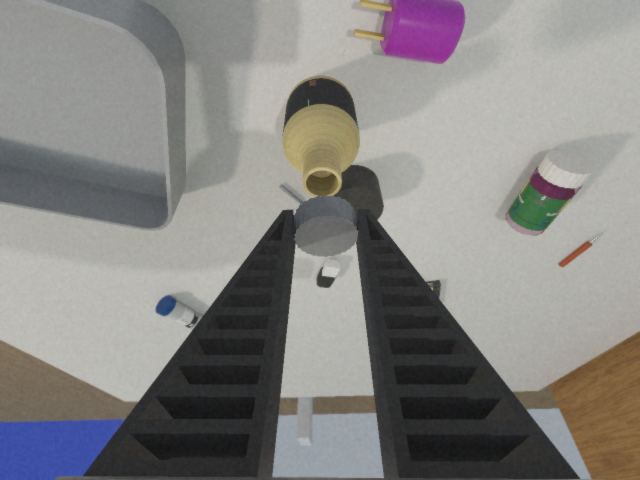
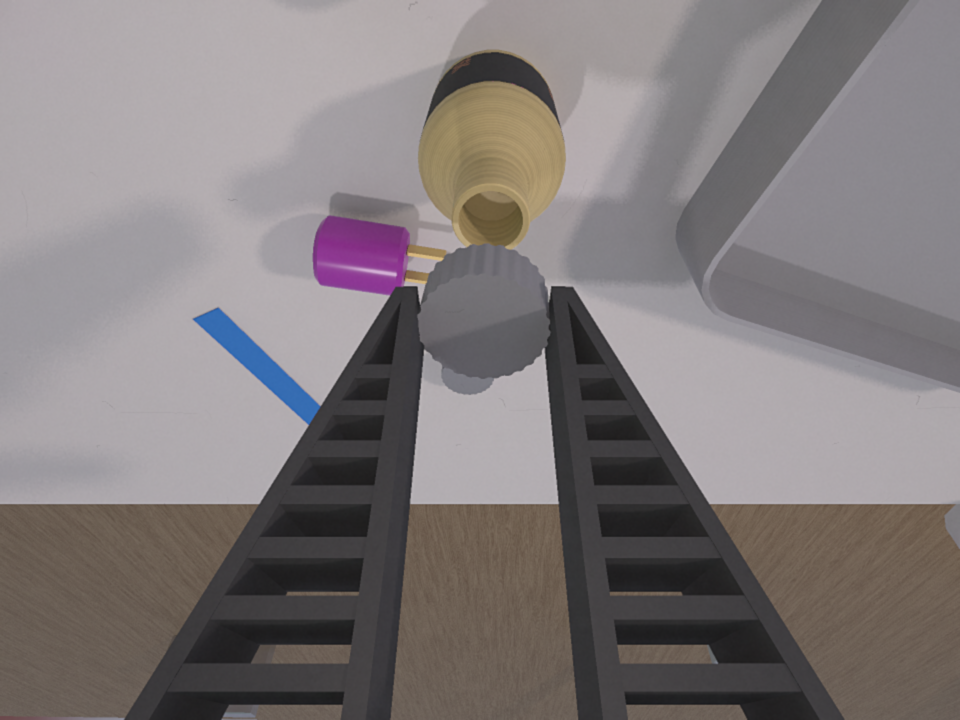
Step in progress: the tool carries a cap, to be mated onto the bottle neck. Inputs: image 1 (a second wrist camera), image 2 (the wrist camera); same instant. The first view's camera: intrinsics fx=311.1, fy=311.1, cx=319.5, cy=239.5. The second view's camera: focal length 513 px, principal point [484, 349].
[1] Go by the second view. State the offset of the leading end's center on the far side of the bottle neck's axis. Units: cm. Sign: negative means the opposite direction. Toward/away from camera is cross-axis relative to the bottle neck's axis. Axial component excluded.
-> +0.3

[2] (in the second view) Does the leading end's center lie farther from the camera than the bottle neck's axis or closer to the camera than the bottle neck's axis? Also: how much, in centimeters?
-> farther, 0.3 cm

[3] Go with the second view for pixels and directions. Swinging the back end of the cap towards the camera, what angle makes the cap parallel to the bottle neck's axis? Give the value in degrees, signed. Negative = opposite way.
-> -2
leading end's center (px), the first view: [324, 217]
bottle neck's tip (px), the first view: [322, 183]
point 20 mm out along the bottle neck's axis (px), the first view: [322, 211]
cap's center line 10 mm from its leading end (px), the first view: [326, 235]
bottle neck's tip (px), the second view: [490, 221]
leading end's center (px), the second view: [486, 298]
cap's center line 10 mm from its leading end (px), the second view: [483, 326]
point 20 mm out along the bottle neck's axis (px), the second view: [489, 264]
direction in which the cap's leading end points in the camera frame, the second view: [0.06, -0.65, 0.76]
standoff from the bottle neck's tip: 2.8 cm
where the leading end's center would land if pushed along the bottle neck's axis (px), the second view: [487, 233]
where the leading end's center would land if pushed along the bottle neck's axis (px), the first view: [323, 178]
